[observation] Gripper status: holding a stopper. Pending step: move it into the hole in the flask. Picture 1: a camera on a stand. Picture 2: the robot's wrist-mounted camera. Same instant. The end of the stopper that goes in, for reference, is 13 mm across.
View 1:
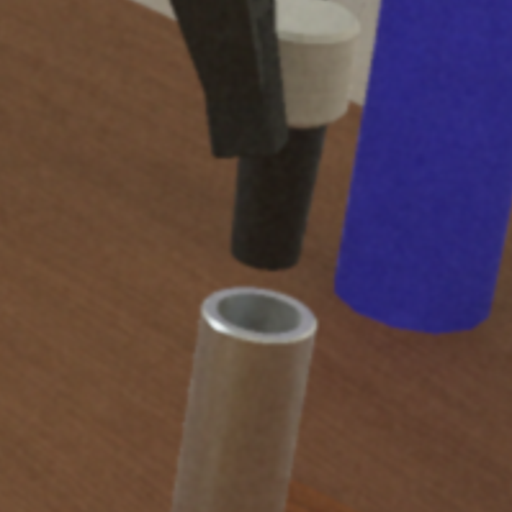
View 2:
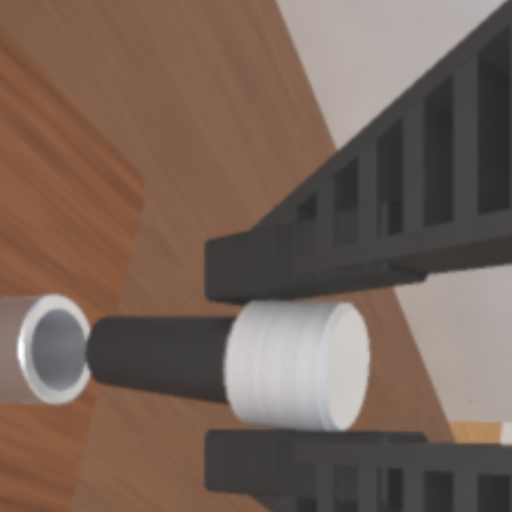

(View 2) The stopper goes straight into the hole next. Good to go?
No. Swing the stopper's tail end 4 deg up in the image, pivoting on its tip. Shift the stopper 1 mm away from the camera. Then guide it straight in.
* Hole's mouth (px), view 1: (259, 313)
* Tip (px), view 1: (264, 253)
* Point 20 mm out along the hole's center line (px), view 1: (278, 199)
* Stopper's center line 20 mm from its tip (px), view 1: (281, 140)
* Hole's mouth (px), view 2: (60, 350)
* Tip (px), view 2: (107, 350)
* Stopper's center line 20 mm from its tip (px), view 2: (214, 359)
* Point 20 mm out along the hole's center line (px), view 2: (158, 348)
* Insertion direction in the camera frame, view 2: [-0.87, -0.03, 0.49]
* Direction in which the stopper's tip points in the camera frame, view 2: [-0.87, -0.11, 0.49]
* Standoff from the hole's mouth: 11 mm
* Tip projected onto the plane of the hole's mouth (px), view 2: (57, 351)
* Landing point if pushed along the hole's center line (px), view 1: (255, 312)
